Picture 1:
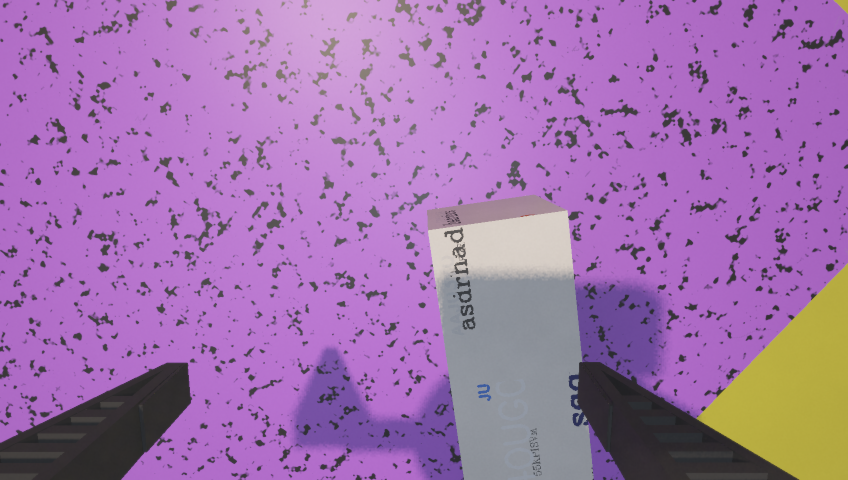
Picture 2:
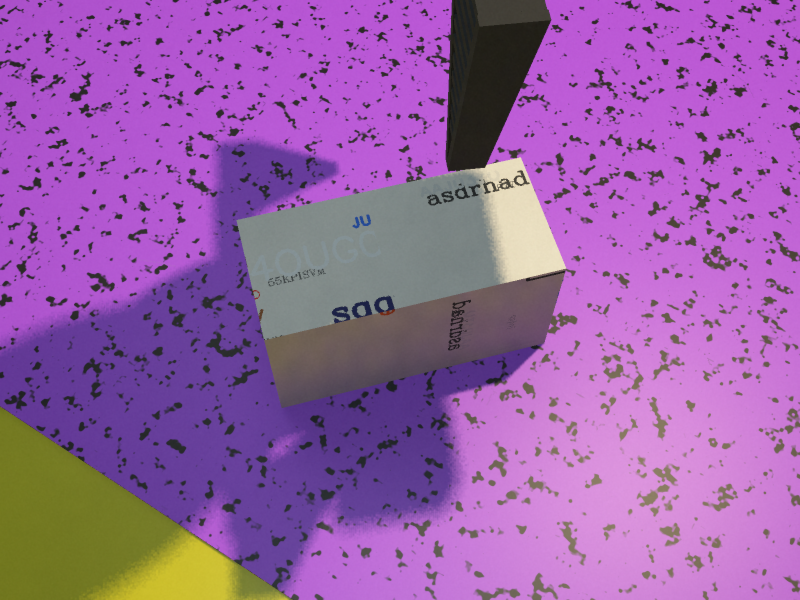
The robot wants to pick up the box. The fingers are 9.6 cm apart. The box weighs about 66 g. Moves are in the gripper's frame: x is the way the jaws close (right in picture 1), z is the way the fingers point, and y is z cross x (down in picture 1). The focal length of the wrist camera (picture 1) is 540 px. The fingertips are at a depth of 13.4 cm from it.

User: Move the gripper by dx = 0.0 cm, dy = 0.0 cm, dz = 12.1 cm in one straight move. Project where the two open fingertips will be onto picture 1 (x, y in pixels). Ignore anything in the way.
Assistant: (299, 269) and (505, 269)

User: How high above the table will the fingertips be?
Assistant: -1.1 cm

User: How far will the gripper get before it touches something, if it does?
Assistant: About 5.5 cm

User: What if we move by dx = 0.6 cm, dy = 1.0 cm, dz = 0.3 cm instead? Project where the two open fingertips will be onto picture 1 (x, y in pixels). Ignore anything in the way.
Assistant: (220, 416) and (596, 416)

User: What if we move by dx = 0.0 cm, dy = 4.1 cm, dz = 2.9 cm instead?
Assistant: (239, 465) and (545, 465)
